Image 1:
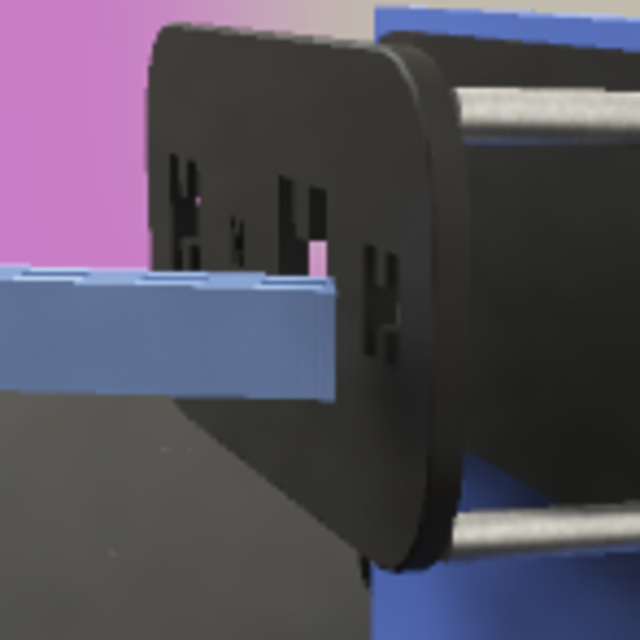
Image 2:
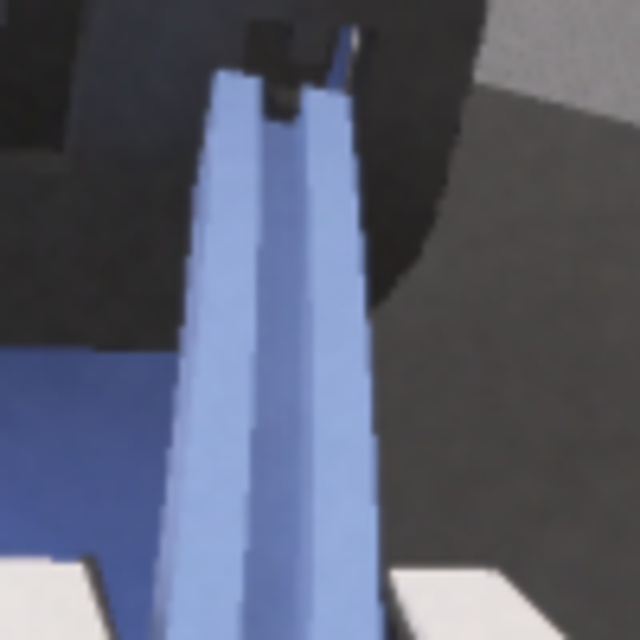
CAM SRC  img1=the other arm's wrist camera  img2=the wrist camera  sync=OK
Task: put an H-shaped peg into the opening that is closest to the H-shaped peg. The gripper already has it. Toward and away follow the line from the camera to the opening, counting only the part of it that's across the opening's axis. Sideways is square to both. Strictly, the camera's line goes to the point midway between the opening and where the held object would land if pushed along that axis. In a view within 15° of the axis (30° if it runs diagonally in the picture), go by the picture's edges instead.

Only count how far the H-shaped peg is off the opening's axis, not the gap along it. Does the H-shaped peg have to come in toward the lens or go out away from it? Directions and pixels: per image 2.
in
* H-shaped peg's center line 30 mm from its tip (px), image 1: (29, 328)
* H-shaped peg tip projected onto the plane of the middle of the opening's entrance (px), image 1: (370, 337)
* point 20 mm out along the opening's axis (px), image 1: (182, 310)
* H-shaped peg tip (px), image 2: (271, 141)
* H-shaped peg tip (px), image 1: (334, 338)
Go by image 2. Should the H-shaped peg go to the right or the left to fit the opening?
It should go to the right.
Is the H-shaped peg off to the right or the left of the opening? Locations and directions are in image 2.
It's off to the left.
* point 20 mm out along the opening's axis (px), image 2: (378, 208)
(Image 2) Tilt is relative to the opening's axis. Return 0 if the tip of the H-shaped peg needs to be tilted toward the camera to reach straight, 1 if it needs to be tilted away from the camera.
0
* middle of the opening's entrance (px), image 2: (302, 85)
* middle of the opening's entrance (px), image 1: (380, 307)
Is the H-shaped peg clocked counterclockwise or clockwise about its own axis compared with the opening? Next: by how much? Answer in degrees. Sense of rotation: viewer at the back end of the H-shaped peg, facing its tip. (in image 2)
0°
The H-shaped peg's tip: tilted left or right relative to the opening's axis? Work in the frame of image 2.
right
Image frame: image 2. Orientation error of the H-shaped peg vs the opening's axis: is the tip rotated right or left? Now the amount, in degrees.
right, 12°
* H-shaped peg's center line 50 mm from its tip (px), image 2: (263, 516)
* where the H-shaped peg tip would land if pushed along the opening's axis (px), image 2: (258, 119)
